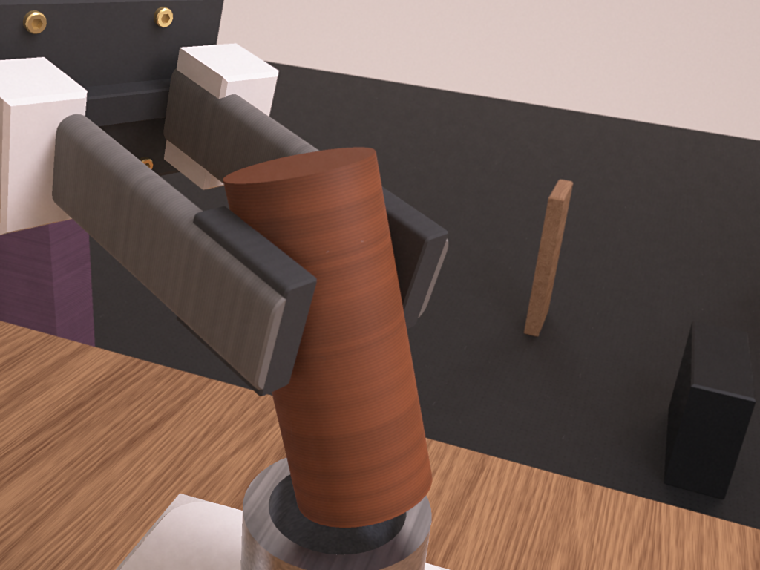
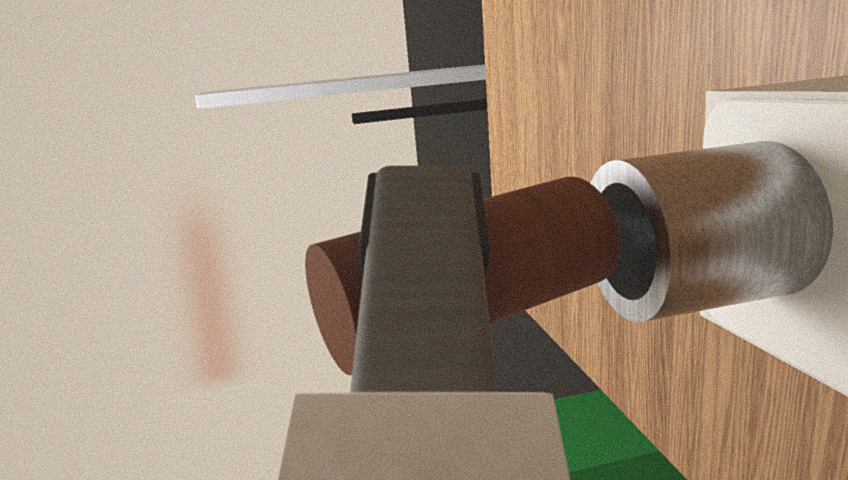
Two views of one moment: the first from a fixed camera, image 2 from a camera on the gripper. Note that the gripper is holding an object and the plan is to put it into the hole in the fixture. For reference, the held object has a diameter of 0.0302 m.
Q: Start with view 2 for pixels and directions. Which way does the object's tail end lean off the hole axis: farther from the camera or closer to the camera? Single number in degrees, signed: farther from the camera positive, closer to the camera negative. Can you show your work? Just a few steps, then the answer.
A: If it were straight, the object would be seen about 65° from end-on
It's seen about 51° from end-on
Its tail end leans 65 - 51 = 14° closer to the camera, so its tip points farther from the camera
Answer: -14
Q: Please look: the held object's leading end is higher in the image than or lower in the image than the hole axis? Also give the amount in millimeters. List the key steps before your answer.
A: Tip at (577, 230), hole at (622, 241)
Gap along the axis ≈ 9.4 mm
Pushed straight in, it lands at (609, 225)
Its miss has a component of 17.6 px up in the image
Scale that way ≈ 3.69 px/mm
Offset = 17.6 / 3.69 = 4.8 mm
Answer: higher, 4.8 mm
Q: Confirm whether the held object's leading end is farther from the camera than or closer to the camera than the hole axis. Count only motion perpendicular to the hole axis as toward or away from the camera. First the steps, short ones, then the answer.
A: View 2: tip at (577, 230), hole at (622, 241)
View 1: tip at (364, 487), hole at (337, 506)
Let g be the gap along the axis, d the offset away from view 2's camera, and s the offset downward in view 2
s ≈ -4.8 mm
In view 2 it looks 10.8 mm out along the axis: 0.88 g + 0.47 d + 0.01 s = 10.8
In view 1 it looks 5.5 mm across the axis (right is positive): 1.0 d - 0.03 s = 5.5
Solving: g = 9.5 mm, d = 5.4 mm
Answer: farther
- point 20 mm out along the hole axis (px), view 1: (344, 433)
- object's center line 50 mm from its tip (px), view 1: (321, 272)
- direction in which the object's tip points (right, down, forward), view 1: [0.17, 0.94, 0.29]
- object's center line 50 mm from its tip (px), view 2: (418, 281)
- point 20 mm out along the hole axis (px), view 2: (552, 252)
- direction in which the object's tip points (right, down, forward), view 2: [0.87, -0.25, 0.43]
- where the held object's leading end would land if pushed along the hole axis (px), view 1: (361, 521)
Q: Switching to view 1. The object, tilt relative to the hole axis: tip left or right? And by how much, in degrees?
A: right, 15°
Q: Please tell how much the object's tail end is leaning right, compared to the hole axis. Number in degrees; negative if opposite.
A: -15
